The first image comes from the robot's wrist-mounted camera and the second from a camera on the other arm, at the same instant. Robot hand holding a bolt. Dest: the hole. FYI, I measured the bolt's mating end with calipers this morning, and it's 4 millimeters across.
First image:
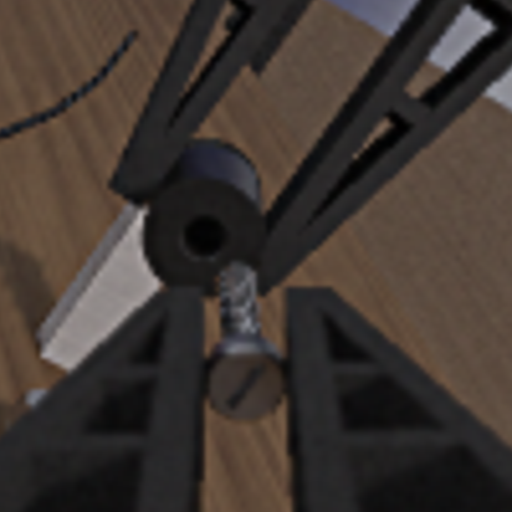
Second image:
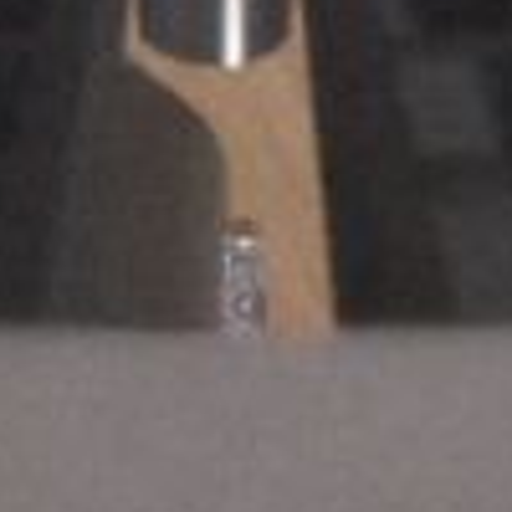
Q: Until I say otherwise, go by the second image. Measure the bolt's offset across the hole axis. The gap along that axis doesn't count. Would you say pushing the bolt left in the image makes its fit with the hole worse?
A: No

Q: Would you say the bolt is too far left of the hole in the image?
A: No

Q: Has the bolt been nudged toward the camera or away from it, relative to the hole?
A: Toward it

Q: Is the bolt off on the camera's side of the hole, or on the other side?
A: the camera's side

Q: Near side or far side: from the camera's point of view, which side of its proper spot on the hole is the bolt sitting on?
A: Near side
